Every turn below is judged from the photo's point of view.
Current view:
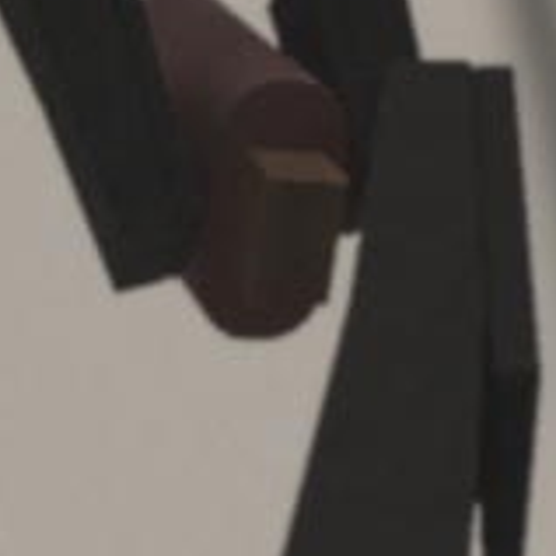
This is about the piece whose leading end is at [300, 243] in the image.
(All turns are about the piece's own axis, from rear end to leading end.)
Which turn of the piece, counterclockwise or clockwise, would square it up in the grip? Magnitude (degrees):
16° counterclockwise
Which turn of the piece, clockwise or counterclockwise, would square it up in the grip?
counterclockwise
